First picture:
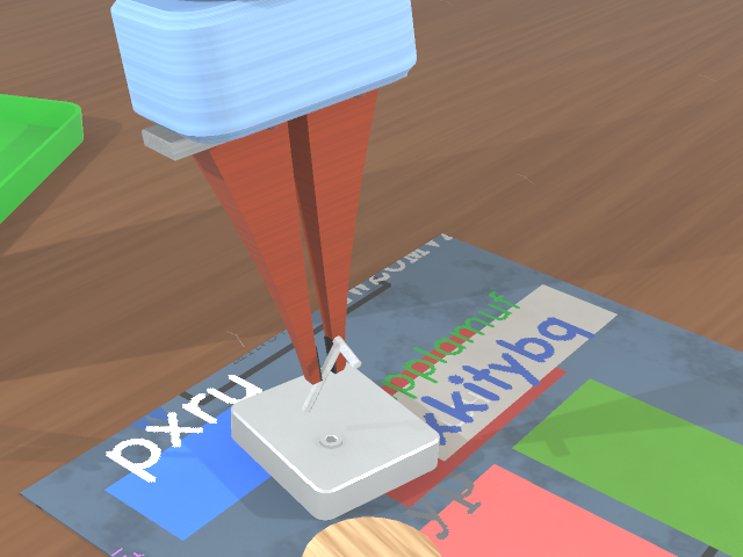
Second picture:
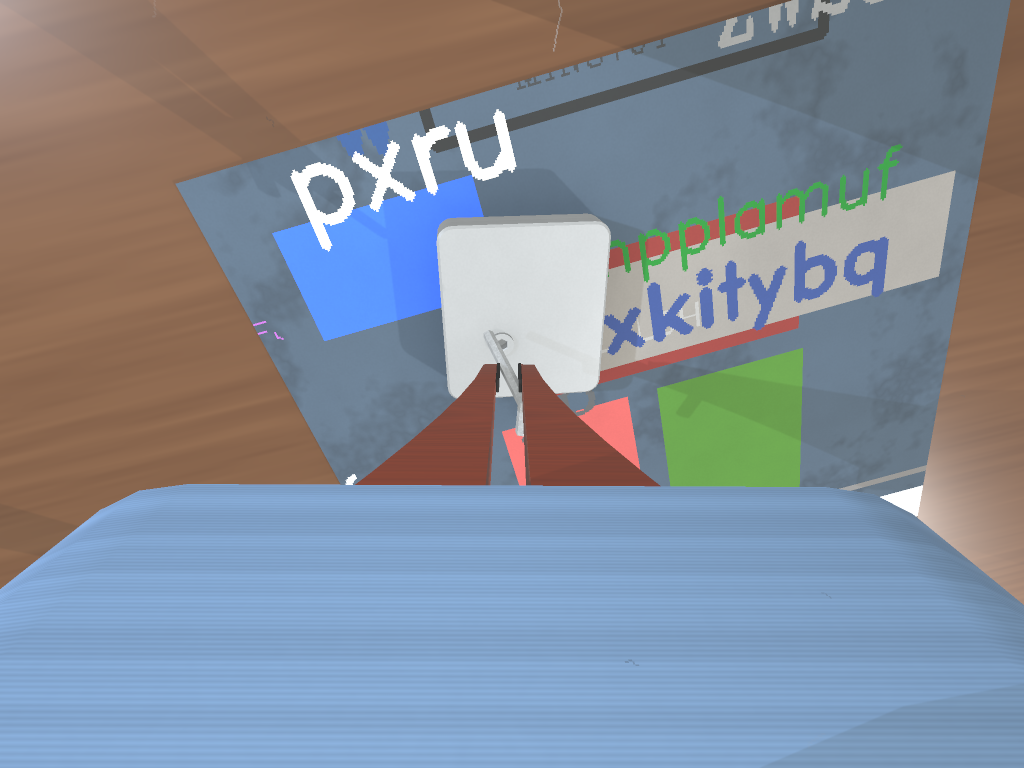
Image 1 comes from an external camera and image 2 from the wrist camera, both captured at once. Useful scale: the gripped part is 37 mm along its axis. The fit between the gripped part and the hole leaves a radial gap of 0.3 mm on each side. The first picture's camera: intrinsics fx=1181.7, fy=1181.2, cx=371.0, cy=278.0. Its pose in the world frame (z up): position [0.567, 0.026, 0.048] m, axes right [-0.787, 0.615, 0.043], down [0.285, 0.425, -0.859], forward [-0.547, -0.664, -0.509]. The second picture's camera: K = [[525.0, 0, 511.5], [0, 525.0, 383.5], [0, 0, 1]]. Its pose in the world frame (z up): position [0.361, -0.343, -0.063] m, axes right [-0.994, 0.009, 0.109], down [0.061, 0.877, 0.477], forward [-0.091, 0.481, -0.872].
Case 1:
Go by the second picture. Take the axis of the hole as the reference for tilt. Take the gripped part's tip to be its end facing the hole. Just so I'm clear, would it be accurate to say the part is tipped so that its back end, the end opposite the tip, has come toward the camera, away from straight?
No
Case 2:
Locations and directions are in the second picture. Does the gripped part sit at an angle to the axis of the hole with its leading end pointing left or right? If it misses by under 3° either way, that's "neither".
left
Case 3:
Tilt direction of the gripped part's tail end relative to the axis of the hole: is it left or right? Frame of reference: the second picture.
right
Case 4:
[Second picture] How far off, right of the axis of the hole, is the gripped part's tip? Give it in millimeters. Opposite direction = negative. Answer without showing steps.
-4.0
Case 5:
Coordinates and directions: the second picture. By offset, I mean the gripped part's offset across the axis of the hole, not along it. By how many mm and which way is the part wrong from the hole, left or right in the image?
4.0 mm left
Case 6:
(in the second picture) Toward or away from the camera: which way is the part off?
Toward the camera
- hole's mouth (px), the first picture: (331, 438)
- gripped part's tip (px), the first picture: (305, 409)
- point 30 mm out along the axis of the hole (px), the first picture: (333, 375)
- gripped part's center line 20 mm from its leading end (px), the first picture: (324, 372)
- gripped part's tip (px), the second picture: (488, 333)
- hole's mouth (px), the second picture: (501, 345)
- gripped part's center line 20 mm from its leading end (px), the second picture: (507, 371)
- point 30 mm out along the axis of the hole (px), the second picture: (510, 383)
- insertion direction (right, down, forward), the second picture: [-0.11, -0.48, 0.87]
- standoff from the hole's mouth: 10.5 mm
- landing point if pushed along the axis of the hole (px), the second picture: (485, 322)
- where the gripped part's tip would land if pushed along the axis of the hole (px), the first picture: (305, 431)
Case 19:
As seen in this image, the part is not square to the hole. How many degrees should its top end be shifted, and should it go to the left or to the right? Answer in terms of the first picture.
20 degrees, to the left
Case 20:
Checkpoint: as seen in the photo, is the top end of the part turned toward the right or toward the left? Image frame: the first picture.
right
